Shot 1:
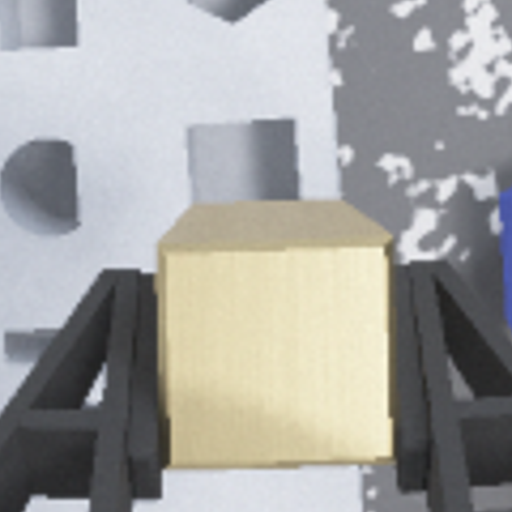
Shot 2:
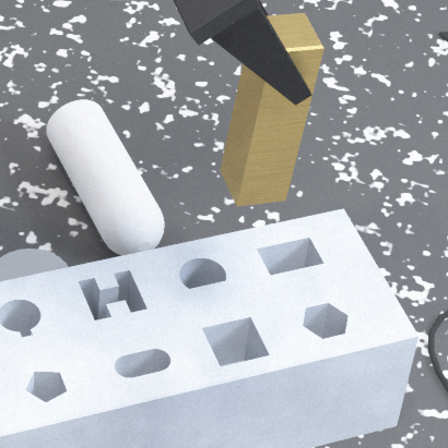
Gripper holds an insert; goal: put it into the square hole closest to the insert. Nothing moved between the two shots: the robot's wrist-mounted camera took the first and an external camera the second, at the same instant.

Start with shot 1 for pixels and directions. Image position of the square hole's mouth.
[244, 175]

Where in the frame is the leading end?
[268, 272]

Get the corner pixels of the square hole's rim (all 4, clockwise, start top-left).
[184, 125], [295, 117], [303, 225], [193, 233]

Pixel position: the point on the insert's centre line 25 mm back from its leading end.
[270, 296]

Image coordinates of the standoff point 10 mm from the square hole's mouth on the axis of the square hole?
[243, 181]

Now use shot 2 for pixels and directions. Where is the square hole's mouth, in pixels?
[235, 341]

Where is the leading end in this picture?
[252, 187]

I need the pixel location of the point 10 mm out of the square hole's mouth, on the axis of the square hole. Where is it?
[238, 322]

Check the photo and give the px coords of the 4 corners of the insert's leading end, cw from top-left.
[222, 173], [266, 168], [282, 200], [237, 206]

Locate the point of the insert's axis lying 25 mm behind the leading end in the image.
[265, 128]

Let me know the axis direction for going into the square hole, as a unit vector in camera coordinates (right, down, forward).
[-0.08, 0.72, 0.69]

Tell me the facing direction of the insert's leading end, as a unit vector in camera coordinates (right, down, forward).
[-0.15, 0.72, 0.68]

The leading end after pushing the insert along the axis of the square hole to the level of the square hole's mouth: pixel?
[230, 351]

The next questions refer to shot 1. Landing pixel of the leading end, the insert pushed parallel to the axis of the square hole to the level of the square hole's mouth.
[267, 194]

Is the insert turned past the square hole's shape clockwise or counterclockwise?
clockwise

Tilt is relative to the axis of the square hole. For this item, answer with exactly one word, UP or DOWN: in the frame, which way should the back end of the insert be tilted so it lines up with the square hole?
DOWN

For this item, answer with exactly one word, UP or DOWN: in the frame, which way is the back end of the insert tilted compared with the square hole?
UP

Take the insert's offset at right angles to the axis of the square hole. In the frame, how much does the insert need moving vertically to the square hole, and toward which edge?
3 mm, toward the top edge

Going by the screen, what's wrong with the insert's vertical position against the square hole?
It's low

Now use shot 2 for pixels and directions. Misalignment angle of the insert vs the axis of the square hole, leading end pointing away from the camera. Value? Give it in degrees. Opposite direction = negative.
-1
